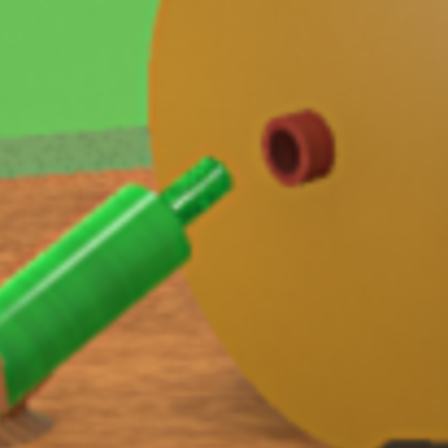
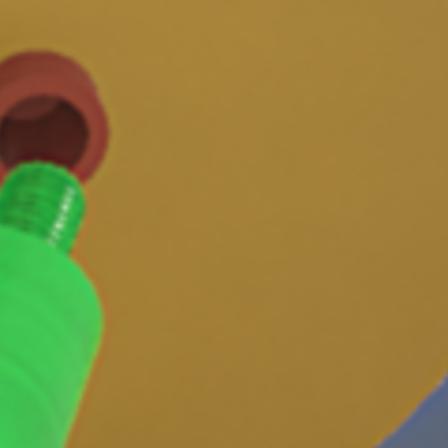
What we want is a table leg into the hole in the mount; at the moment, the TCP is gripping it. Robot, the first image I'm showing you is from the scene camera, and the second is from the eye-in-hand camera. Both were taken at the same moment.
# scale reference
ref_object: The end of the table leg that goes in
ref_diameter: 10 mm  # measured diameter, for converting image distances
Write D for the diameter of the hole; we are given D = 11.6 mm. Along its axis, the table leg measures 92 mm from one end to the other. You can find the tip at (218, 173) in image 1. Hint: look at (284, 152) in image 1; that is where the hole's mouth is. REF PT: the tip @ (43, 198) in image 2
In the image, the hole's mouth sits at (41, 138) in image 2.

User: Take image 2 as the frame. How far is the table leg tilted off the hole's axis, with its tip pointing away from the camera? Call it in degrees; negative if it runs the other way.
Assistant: -5
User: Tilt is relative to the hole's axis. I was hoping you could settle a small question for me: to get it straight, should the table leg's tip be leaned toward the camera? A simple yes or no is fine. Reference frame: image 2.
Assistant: No
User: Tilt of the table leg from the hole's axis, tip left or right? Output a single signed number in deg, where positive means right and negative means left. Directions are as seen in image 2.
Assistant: 21
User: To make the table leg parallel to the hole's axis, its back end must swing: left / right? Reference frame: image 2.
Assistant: Right
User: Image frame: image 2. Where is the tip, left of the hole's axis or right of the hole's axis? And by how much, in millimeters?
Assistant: 1.5 mm left
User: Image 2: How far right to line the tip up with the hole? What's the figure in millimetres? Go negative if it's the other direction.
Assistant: 1.5
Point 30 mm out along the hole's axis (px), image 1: (181, 179)
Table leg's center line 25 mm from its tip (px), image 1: (141, 236)
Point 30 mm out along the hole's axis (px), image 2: (71, 248)
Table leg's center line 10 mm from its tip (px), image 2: (22, 250)
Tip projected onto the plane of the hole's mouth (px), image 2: (27, 134)
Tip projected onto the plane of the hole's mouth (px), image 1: (281, 156)
